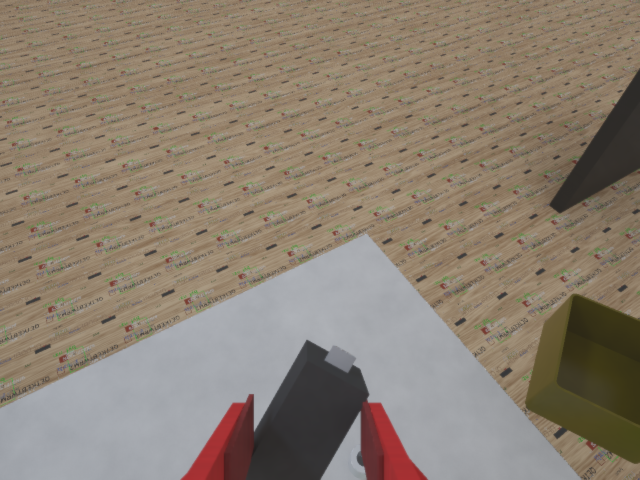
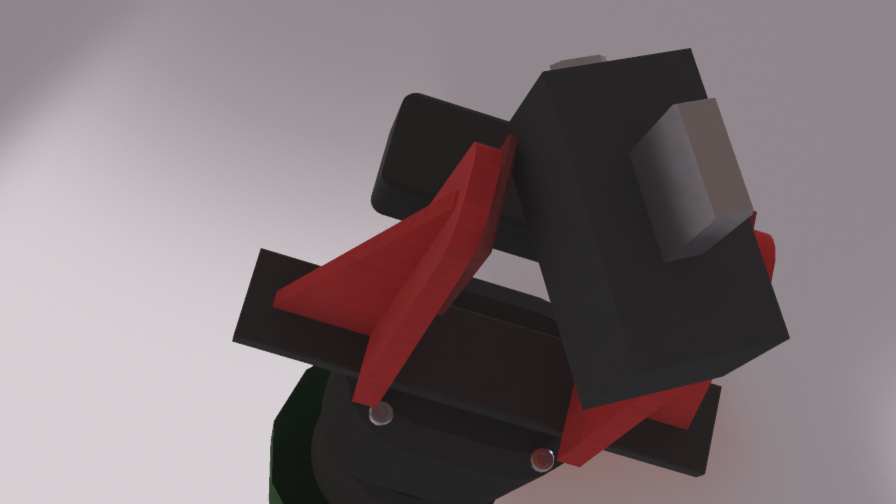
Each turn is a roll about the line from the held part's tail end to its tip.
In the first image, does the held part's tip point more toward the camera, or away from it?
away

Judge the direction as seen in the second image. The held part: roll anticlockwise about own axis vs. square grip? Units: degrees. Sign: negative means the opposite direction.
30

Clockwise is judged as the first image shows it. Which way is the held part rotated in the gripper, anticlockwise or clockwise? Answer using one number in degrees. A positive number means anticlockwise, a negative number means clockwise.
-30
